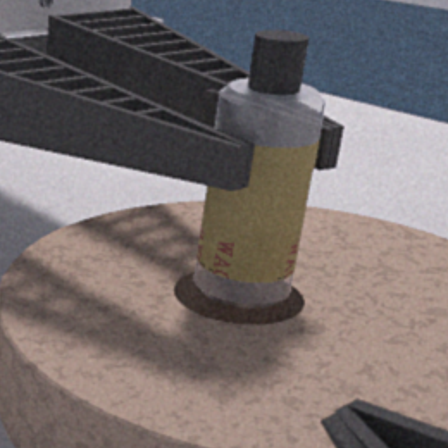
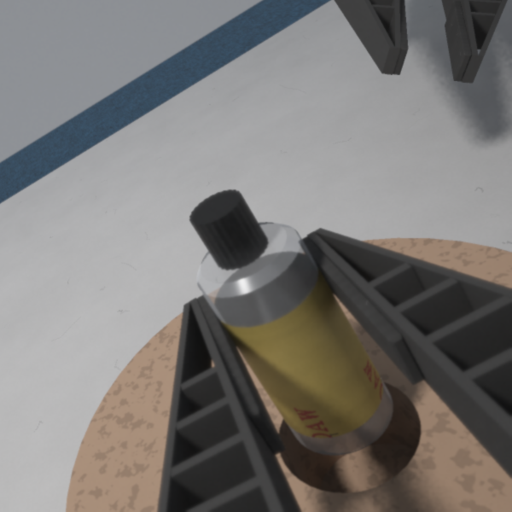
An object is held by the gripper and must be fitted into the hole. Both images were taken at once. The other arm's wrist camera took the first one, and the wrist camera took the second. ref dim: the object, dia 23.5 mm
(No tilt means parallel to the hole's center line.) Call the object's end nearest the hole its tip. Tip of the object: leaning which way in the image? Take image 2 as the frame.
Right
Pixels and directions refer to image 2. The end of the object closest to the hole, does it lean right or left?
It leans right.
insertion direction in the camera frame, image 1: [0.00, 0.89, 0.46]
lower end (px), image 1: (240, 290)
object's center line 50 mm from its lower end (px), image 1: (272, 92)
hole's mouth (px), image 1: (238, 295)
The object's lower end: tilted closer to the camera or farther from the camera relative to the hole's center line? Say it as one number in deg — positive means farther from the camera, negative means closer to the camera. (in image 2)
-0.2
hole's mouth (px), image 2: (345, 430)
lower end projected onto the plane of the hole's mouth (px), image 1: (239, 298)
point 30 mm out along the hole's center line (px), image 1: (253, 182)
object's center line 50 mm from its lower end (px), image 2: (243, 254)
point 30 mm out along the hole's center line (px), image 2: (292, 335)
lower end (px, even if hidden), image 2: (343, 417)
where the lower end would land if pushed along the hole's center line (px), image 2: (346, 423)
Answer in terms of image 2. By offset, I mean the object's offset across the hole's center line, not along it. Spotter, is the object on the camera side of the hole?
No
